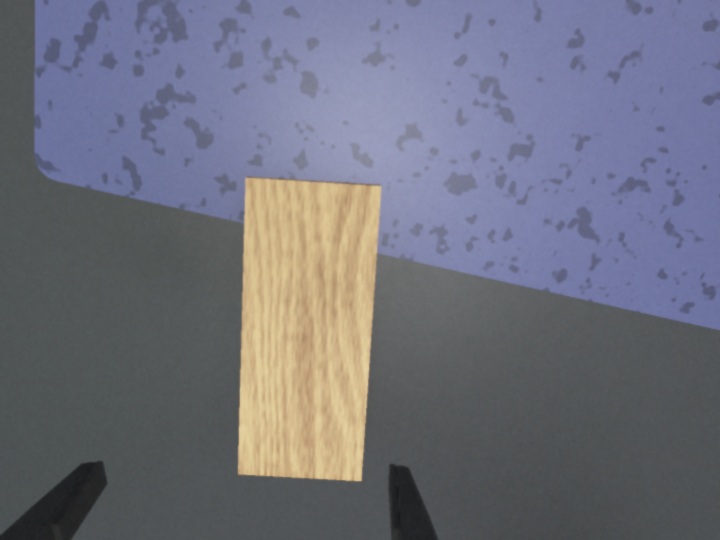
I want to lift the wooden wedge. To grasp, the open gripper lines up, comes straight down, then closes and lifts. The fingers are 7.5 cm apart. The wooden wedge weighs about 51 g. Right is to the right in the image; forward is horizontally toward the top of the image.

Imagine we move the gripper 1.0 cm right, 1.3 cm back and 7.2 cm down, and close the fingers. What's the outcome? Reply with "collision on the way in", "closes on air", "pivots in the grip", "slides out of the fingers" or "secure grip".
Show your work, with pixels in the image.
Open fingertips: (221, 369) and (404, 370)
Their height above the table: 0.9 cm
Way in: clear.
The fingers overlap it by 1.0 cm from their tips.
Width at the pads: 4.9 cm
Once gripped, the pads press on it head-on.
Weight: about 51 g
Center of mass: (306, 364), 0.3 cm horizontally from the middle of where it's gripped
The pads can hold that.
Answer: secure grip

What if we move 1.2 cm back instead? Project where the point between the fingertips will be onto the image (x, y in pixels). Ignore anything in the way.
(250, 506)

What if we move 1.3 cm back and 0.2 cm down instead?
(251, 505)

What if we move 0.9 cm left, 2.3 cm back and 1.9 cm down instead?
(238, 486)

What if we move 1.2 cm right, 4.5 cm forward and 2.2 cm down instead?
(294, 283)

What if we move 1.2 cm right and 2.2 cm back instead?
(297, 535)

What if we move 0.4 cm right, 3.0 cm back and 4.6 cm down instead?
(290, 449)

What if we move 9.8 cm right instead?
(618, 477)
